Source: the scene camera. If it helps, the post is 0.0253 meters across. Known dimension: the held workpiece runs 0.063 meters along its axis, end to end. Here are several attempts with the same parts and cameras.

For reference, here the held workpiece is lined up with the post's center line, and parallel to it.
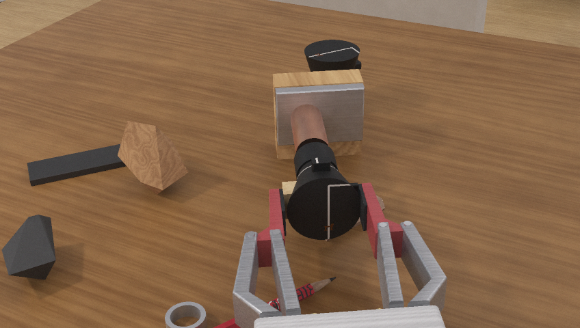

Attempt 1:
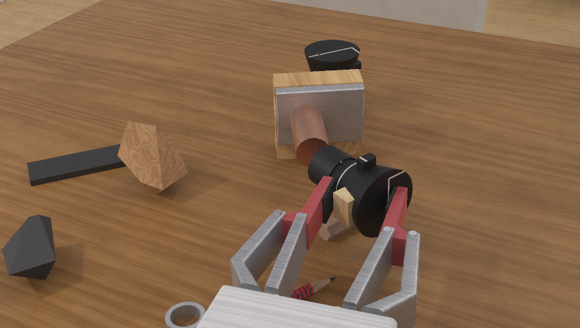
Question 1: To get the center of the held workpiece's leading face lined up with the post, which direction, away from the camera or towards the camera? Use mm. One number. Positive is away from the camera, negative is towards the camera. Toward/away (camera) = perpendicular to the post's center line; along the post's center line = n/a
3.0
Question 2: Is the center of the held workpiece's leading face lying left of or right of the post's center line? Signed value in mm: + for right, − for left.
6.2
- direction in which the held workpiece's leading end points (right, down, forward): [-0.60, -0.41, 0.69]

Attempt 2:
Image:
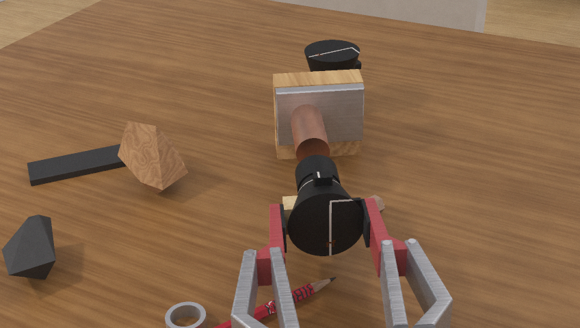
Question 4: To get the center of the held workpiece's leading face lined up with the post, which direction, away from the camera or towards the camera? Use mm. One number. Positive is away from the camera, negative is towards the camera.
-0.2
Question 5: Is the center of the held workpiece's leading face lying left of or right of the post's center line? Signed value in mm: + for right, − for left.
-0.6
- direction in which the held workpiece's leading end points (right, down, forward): [-0.07, -0.53, 0.85]

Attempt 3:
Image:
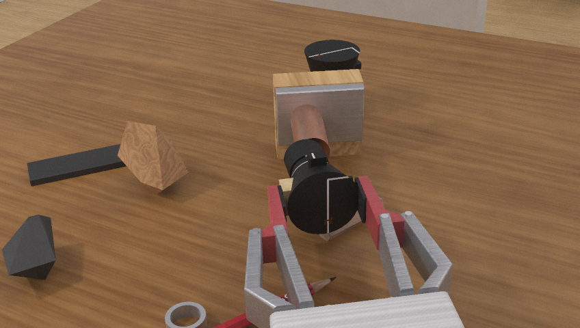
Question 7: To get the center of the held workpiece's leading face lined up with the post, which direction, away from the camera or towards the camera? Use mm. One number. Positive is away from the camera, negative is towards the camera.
-0.4
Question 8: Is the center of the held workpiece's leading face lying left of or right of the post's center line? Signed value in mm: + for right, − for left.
-7.3
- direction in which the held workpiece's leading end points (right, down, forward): [-0.20, -0.50, 0.84]

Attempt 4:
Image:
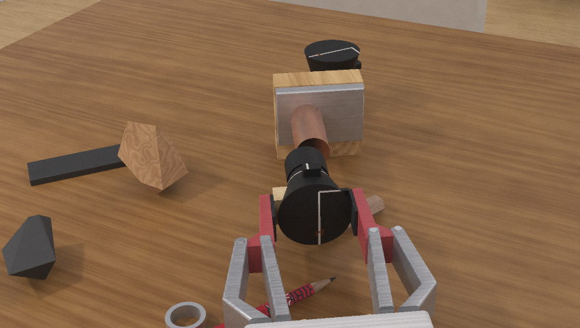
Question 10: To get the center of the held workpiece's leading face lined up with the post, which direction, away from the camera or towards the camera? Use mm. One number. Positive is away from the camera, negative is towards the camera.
-0.7
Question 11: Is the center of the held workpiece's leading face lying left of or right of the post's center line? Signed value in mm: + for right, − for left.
-7.3
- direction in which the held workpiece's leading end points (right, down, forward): [-0.09, -0.54, 0.84]

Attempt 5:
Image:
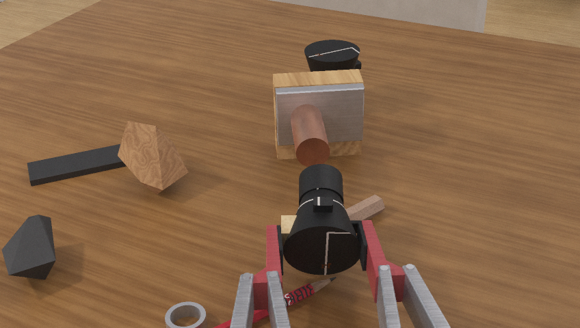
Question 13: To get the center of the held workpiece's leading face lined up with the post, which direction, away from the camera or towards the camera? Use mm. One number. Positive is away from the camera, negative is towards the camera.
3.6
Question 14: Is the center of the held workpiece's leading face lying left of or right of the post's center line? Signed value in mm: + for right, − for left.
1.7
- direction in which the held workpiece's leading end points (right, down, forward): [0.01, -0.71, 0.70]

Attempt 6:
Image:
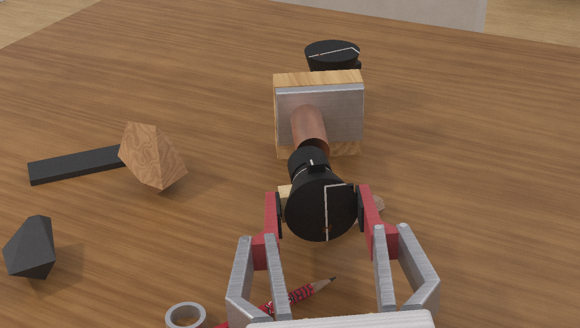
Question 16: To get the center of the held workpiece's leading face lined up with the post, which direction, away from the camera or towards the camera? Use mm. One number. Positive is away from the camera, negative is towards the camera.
-2.1
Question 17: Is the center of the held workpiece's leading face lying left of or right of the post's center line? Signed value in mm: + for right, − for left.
-5.4
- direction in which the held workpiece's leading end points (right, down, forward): [-0.13, -0.49, 0.86]

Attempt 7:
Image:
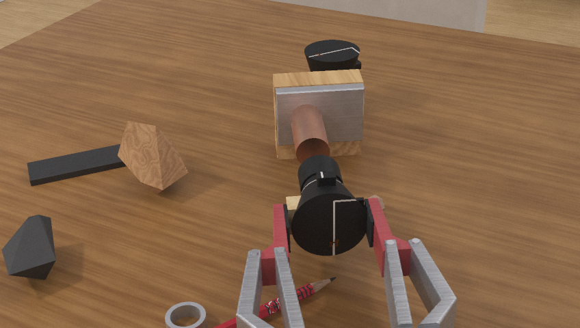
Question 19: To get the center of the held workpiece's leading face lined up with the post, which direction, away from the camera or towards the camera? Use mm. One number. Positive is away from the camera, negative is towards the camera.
-1.7
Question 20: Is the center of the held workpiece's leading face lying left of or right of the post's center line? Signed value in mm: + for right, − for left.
1.2
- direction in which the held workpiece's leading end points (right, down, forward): [-0.08, -0.53, 0.85]
